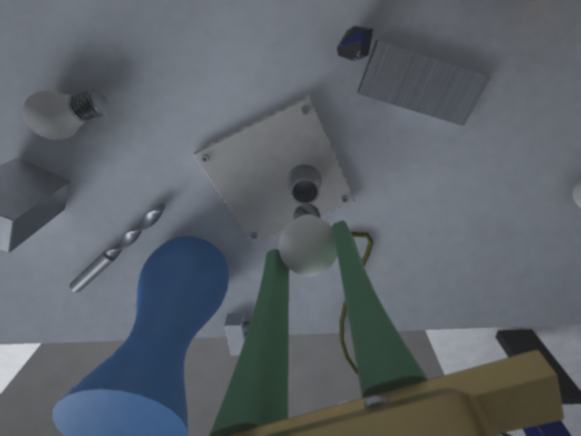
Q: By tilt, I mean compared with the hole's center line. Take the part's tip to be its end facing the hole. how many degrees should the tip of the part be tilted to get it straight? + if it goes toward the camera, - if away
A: +3°
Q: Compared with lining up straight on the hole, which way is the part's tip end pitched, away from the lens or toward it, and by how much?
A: Away from the lens, 3°
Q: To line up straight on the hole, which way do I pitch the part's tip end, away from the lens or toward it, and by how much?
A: Toward the lens, 3°
